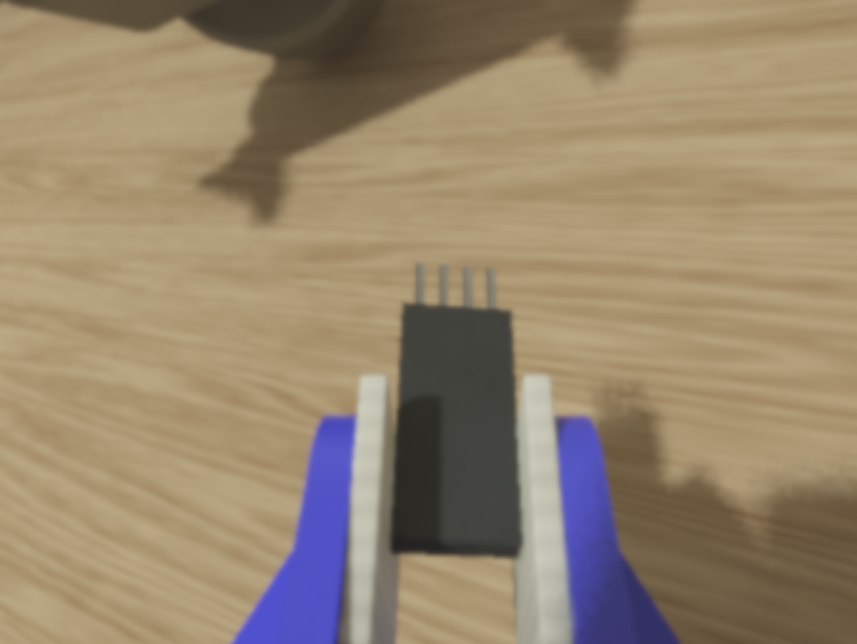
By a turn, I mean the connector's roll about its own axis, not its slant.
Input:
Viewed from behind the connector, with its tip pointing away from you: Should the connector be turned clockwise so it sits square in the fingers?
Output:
no
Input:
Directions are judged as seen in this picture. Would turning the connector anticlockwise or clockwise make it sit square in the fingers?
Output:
anticlockwise
